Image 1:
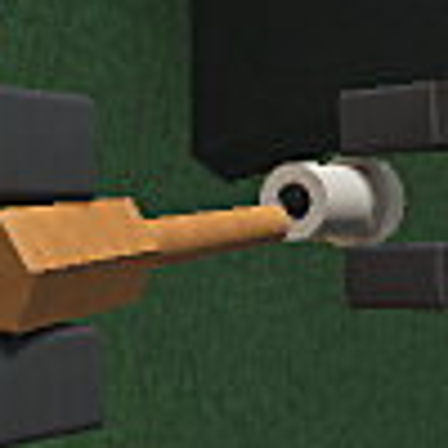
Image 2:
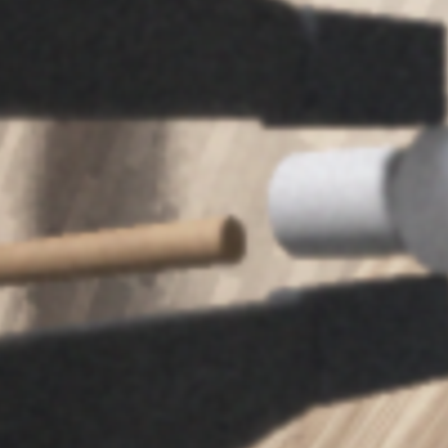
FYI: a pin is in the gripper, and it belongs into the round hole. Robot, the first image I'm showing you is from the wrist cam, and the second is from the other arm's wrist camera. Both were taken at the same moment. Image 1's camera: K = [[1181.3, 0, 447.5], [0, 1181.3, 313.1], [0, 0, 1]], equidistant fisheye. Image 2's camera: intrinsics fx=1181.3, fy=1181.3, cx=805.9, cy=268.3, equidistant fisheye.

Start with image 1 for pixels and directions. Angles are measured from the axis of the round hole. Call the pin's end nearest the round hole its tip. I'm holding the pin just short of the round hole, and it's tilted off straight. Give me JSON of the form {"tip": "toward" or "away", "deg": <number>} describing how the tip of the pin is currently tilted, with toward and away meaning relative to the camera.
{"tip": "away", "deg": 8}

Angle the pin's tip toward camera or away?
toward

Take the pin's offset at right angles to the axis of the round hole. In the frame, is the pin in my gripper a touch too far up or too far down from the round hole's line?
down

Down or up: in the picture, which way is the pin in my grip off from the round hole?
down

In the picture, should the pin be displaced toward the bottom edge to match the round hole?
No

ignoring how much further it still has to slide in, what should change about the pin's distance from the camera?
make it farther

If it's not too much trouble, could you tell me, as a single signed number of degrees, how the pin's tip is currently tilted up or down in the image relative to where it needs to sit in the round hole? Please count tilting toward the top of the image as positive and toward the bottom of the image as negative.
+2°

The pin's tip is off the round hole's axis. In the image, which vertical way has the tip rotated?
Up

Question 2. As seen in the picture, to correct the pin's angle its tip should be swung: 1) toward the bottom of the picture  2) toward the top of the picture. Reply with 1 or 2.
1
